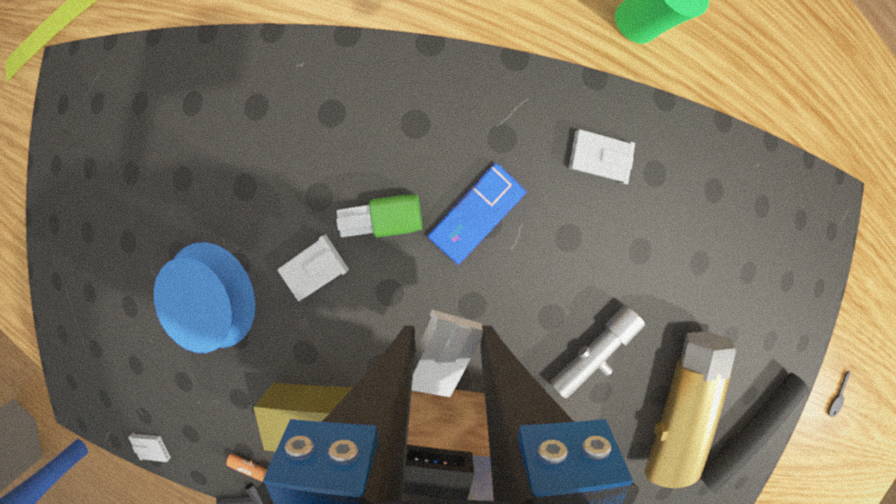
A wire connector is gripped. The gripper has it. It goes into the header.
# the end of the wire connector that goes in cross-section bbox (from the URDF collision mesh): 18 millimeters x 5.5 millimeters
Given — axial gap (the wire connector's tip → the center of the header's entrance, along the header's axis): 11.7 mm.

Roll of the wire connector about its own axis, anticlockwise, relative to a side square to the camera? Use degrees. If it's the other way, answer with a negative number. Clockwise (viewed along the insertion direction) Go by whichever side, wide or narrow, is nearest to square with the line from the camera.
33
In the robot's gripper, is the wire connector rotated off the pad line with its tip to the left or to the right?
Left
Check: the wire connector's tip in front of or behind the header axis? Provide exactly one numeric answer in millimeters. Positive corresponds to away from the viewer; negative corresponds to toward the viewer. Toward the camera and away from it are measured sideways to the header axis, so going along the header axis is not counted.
23.2
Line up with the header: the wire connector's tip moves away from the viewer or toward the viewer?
Toward
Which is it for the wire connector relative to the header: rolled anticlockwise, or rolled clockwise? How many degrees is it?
22° anticlockwise
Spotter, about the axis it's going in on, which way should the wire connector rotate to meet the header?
Clockwise
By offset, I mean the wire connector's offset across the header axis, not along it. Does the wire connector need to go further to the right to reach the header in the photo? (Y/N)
Y
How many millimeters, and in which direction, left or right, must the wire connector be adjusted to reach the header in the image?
7.4 mm, right
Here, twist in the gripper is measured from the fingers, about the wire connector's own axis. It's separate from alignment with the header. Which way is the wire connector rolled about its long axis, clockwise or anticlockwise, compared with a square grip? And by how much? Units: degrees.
23° anticlockwise
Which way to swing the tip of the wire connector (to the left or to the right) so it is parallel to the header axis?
Right
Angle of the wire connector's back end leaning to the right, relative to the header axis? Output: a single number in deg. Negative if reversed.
16
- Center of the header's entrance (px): (436, 458)
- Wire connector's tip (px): (425, 388)
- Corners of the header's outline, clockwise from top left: (407, 448), (464, 455), (465, 467), (406, 460)
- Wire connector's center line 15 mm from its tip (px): (443, 354)
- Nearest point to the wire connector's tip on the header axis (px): (442, 429)
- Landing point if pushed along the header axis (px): (421, 416)
